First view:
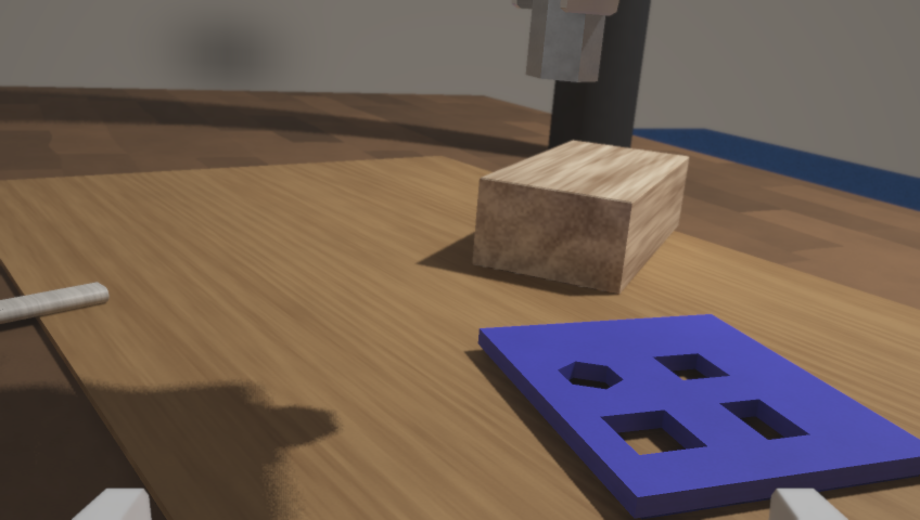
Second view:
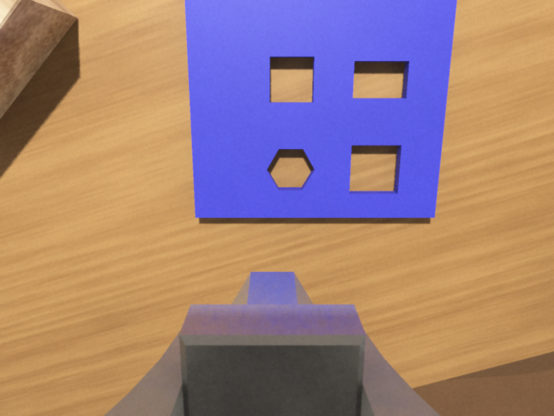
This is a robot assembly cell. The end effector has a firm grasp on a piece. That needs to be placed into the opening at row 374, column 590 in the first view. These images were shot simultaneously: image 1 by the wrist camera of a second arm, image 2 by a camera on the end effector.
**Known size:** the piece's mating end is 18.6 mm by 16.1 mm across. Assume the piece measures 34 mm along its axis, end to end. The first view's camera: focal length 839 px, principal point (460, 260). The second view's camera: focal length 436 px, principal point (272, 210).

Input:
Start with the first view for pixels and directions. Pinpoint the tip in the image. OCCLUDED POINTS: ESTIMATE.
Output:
(561, 78)

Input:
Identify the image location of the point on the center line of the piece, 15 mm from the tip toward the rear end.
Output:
(567, 17)

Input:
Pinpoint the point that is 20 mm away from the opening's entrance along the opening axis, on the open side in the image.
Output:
(599, 309)

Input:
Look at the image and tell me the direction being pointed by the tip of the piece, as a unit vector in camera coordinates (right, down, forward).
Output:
[-0.08, 0.95, 0.29]

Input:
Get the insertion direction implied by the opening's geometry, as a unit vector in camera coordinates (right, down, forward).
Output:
[-0.08, 0.95, 0.29]

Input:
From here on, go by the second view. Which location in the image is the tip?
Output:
(272, 305)

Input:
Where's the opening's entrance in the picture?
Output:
(290, 169)

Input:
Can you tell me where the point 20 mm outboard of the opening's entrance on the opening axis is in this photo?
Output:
(293, 179)

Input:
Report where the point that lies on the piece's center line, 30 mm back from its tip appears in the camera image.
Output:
(272, 397)

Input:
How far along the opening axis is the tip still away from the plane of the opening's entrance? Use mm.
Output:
82.1 mm

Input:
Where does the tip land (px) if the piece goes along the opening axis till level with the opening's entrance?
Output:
(272, 208)

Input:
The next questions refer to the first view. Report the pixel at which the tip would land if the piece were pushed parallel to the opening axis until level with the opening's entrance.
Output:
(529, 368)
